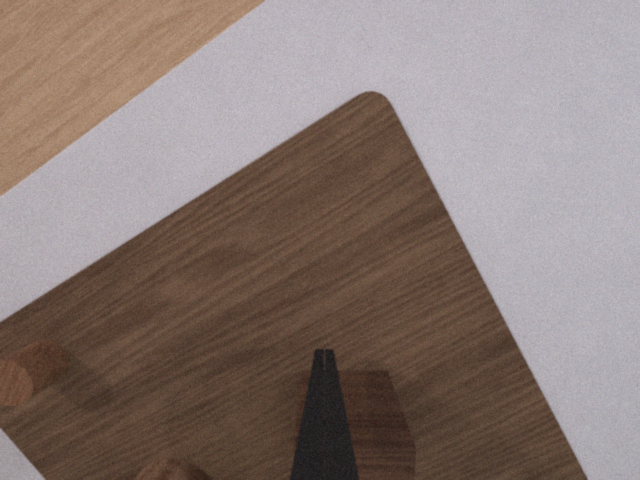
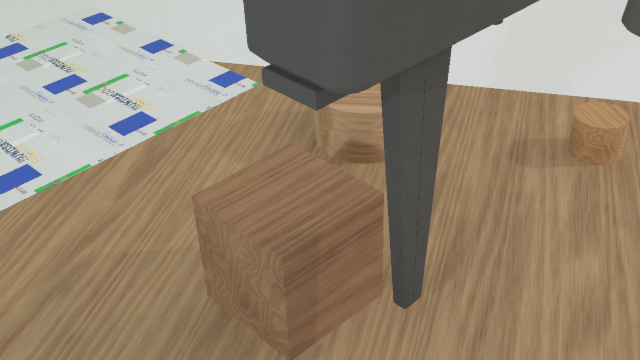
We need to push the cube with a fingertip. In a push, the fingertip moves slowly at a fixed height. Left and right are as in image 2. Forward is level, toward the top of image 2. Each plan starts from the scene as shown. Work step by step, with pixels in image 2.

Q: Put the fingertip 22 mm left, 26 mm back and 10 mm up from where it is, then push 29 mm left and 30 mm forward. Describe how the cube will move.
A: Center of mass: (291, 247)
Path: (354, 332) to (280, 280)
Looking along the push, its line passes 20 mm left of the center of mass.
Pushing on the left turns it clockwise.
Answer: It slides, and turns clockwise by about 10° (seen from above).

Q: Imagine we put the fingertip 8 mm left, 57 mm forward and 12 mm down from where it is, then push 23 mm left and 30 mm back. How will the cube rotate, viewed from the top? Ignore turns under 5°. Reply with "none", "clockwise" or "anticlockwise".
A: Center of mass: (291, 247)
Path: (379, 237) to (332, 281)
Looking along the push, its line passes 16 mm left of the center of mass.
Pushing on the left turns it clockwise.
Answer: clockwise
